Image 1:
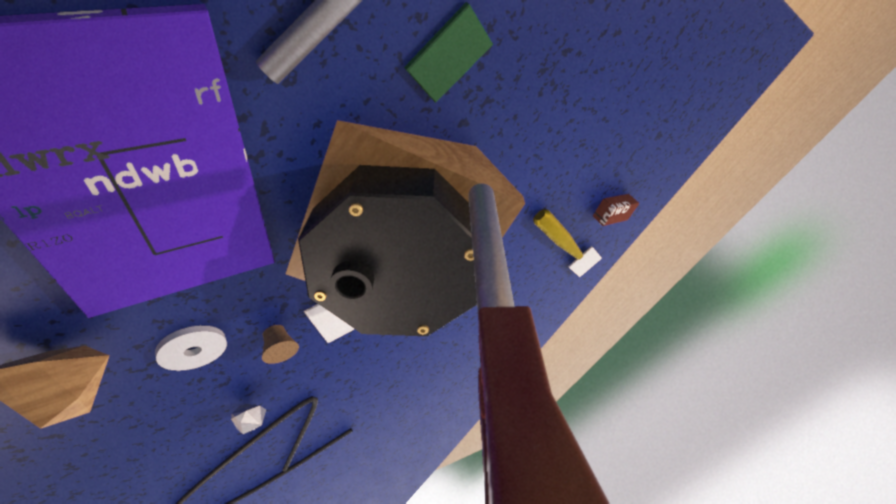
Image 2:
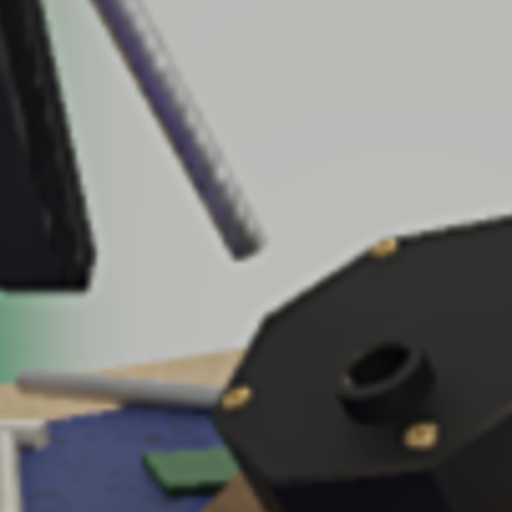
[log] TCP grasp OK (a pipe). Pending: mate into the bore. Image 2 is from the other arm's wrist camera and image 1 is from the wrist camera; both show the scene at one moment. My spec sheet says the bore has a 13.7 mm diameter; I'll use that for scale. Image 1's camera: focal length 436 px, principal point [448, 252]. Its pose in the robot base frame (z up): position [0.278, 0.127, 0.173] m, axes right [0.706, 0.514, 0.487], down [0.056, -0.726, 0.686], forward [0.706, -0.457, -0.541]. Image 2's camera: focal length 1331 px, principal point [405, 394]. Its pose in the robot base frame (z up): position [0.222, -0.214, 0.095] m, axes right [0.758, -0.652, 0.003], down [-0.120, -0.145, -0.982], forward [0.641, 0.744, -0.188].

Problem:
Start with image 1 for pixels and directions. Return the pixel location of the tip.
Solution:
[481, 194]
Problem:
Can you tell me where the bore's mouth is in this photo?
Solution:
[350, 287]
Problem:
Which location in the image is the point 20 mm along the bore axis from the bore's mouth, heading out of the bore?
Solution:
[342, 316]
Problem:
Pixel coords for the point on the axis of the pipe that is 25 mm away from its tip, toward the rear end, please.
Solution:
[485, 227]
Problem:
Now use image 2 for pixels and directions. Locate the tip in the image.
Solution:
[249, 248]
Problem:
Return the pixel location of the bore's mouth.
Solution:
[376, 363]
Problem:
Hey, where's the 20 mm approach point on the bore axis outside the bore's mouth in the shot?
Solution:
[338, 285]
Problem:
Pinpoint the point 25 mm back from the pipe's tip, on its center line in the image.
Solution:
[204, 164]
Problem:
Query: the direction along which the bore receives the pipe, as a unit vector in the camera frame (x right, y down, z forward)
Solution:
[0.37, 0.75, 0.55]
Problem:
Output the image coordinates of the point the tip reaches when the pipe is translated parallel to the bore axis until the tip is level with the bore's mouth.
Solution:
[250, 249]
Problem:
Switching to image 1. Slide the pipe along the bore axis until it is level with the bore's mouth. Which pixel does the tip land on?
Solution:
[481, 194]
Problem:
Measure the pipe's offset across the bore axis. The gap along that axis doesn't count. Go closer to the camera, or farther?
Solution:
Farther.
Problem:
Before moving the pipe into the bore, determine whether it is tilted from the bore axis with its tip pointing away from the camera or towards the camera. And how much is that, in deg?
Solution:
1° away
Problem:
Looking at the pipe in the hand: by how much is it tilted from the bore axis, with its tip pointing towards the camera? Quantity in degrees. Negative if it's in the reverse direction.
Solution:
-1
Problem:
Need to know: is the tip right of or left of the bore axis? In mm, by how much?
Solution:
52.3 mm right
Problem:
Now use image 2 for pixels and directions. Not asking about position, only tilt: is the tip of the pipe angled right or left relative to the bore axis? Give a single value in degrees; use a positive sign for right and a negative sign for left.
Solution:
1
